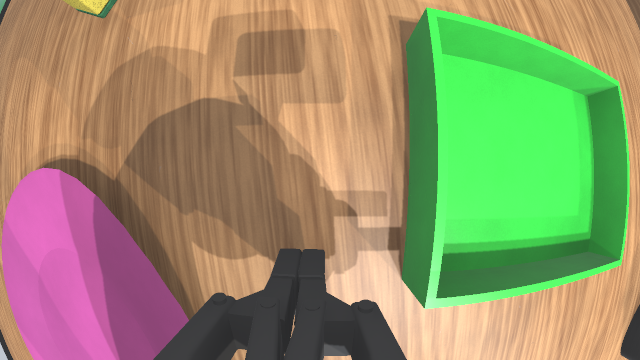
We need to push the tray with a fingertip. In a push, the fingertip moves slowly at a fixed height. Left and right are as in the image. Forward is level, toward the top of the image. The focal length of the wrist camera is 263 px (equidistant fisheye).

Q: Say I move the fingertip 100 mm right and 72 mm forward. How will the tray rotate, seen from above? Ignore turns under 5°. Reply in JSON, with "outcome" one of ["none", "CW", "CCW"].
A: {"outcome": "CW"}

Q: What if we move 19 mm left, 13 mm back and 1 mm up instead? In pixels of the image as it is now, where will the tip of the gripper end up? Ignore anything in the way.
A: (258, 294)
